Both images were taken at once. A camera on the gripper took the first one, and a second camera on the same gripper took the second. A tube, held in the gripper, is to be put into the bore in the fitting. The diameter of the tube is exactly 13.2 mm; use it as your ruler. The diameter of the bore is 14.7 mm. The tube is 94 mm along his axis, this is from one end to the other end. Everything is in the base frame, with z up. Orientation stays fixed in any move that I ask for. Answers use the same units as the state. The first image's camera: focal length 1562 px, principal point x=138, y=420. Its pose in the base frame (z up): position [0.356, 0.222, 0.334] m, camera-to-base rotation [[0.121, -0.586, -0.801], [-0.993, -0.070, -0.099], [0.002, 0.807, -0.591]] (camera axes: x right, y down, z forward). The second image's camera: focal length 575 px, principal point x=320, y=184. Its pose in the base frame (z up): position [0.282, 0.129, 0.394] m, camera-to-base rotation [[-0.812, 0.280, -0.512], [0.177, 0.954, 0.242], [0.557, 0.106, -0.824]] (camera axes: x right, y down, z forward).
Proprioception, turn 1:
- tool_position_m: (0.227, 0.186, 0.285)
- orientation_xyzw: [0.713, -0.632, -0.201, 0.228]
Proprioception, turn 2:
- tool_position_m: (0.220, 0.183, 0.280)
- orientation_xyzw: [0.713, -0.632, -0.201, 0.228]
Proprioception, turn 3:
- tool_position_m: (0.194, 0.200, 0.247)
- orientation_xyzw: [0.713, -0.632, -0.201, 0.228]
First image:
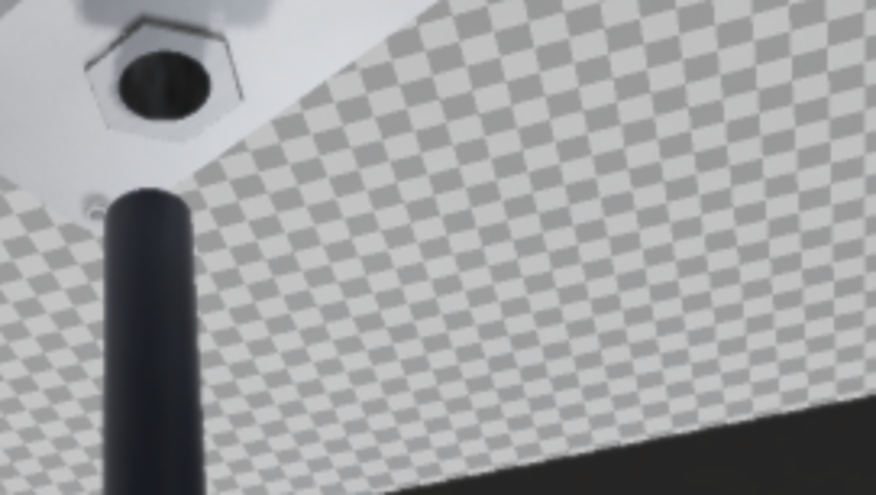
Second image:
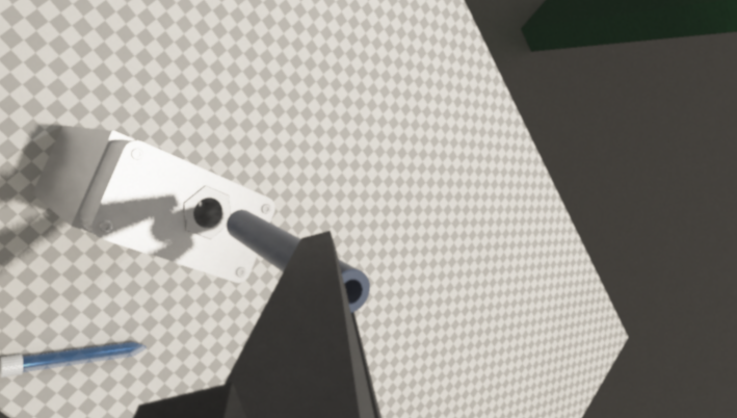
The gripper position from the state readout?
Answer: (0.194, 0.200, 0.247)
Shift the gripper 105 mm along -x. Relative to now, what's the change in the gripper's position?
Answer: (-0.105, 0.000, 0.000)
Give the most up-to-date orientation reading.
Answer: [0.713, -0.632, -0.201, 0.228]
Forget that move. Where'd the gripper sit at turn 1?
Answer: (0.227, 0.186, 0.285)
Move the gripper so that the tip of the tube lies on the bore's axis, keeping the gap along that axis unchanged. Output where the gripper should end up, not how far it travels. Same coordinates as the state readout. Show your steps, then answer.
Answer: Now at (0.194, 0.200, 0.247)
Move by (0.003, -0.002, 0.000)
x: 0.194 + 0.003 = 0.197
y: 0.200 - 0.002 = 0.198
z: 0.247 + 0.000 = 0.247
Answer: (0.197, 0.198, 0.247)
